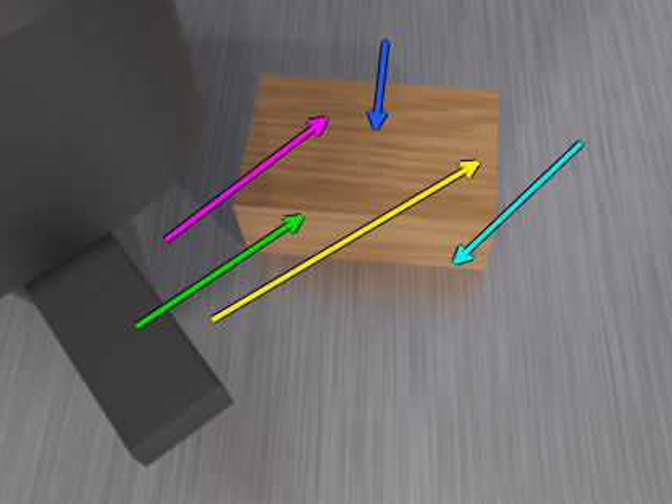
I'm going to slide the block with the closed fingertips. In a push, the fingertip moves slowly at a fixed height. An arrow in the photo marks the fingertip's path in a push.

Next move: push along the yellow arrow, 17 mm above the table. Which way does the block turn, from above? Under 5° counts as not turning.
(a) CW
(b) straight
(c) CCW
c
